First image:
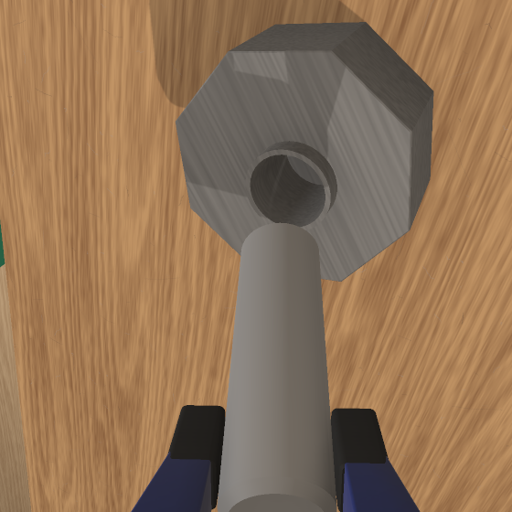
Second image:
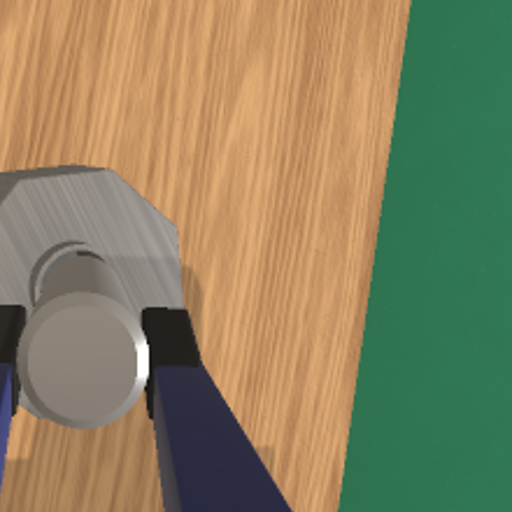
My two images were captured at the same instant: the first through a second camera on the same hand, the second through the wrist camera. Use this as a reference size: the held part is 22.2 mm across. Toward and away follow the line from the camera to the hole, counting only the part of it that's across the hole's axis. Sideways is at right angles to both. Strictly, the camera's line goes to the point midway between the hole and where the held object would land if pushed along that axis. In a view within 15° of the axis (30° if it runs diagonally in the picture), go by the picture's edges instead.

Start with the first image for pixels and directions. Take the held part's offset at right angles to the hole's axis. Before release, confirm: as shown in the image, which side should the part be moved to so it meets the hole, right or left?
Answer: Left
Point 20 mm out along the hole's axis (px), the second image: x=100, y=304
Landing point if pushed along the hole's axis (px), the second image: x=55, y=276
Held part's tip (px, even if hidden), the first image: x=280, y=250
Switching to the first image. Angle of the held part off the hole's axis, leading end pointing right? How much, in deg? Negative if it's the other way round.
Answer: -20.5
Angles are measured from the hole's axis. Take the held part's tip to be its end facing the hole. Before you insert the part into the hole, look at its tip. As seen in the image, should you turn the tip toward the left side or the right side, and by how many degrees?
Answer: The right side, 20.5 degrees
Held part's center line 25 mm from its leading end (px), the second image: x=83, y=309
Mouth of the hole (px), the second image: x=77, y=289
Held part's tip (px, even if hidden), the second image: x=83, y=295
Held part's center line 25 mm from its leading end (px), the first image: x=279, y=311
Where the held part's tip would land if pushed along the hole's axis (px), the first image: x=309, y=209
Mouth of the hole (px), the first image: x=286, y=192
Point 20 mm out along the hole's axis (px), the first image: x=263, y=221
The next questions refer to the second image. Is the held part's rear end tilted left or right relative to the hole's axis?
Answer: Left
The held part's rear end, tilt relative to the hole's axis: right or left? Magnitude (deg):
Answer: Left, 20.4°
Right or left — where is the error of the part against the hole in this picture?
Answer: Left
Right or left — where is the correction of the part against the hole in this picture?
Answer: Right
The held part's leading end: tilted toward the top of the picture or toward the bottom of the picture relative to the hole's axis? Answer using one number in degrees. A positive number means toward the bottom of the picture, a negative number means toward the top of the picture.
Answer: +5.9
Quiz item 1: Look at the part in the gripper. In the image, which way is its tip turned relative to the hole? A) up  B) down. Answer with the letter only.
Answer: B
